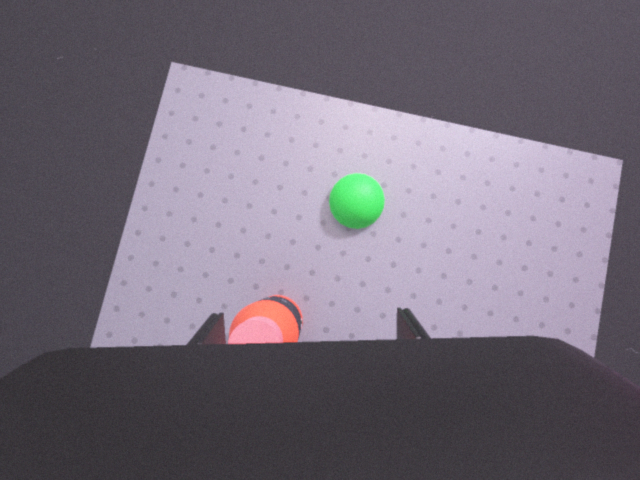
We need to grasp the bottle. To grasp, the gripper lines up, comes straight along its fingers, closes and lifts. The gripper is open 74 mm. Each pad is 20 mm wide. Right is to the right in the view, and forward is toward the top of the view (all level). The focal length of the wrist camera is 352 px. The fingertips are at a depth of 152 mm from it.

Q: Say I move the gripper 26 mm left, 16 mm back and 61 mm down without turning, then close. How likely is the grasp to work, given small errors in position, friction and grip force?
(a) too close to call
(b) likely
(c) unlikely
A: b

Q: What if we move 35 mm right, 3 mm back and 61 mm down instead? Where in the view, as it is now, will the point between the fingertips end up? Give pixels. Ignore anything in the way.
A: (371, 320)

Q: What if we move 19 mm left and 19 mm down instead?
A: (272, 325)

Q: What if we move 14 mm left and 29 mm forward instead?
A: (280, 264)

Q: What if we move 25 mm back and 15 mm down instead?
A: (311, 381)

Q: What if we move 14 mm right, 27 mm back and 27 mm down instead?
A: (340, 377)

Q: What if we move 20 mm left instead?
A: (265, 331)

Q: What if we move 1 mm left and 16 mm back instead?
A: (309, 370)

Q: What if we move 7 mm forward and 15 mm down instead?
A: (311, 312)
